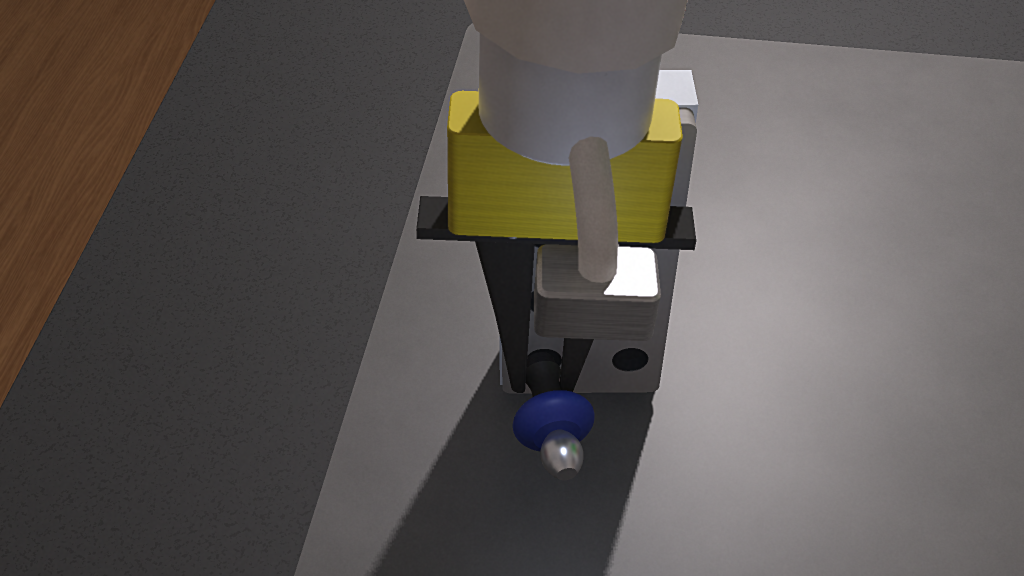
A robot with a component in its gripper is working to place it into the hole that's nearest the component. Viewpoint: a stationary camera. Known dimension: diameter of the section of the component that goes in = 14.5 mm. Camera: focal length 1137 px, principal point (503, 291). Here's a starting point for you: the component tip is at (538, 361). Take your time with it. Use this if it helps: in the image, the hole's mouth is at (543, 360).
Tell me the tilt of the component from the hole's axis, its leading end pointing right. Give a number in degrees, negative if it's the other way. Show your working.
Leading end at (538, 361)
50 mm back along its center line: (560, 448)
If it were straight, that would be at (542, 449)
The difference has a component of 18.2 px right
At about 2.3 px/mm, that's 18.2 / 2.3 = 7.9 mm
Its tail end leans asin(7.9 / 50) = 9° that way, so its leading end points left
Answer: -9
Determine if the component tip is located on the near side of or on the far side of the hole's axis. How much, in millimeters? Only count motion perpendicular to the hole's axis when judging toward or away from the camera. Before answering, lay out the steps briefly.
Leading end at (538, 361), hole at (543, 360)
Gap along the axis ≈ 2.8 mm
Pushed straight in, it lands at (538, 357)
Its miss has a component of 3.5 px to the near side
Scale that way ≈ 1.39 px/mm
Offset = 3.5 / 1.39 = 2.5 mm
Answer: near side, 2.5 mm
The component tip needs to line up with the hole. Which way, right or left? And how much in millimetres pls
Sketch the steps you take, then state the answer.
Leading end at (538, 361), hole at (543, 360)
Gap along the axis ≈ 2.8 mm
Pushed straight in, it lands at (538, 357)
Its miss has a component of 4.9 px left
Scale that way ≈ 2.13 px/mm
Offset = 4.9 / 2.13 = 2.3 mm
Answer: right, 2.3 mm
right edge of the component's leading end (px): (553, 359)
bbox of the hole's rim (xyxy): [526, 349, 561, 371]
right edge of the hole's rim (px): (561, 360)
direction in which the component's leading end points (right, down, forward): [-0.17, -0.71, 0.69]
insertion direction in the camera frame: [-0.01, -0.72, 0.69]
